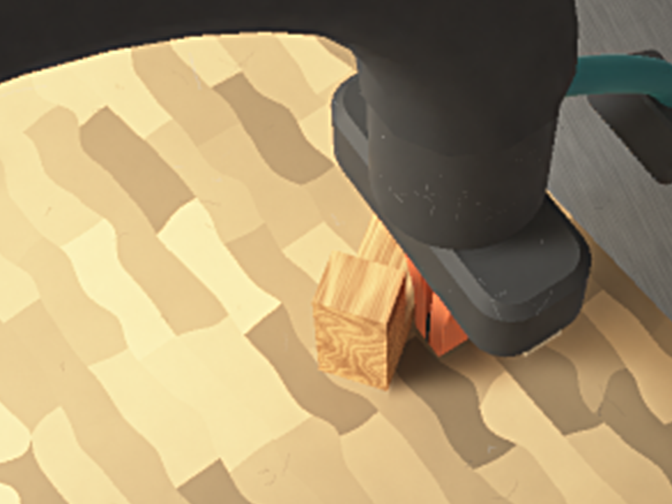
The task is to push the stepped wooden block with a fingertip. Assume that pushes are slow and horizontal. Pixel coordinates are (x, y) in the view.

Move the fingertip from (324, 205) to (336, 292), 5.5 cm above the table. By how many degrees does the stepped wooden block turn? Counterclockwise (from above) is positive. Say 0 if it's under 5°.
31
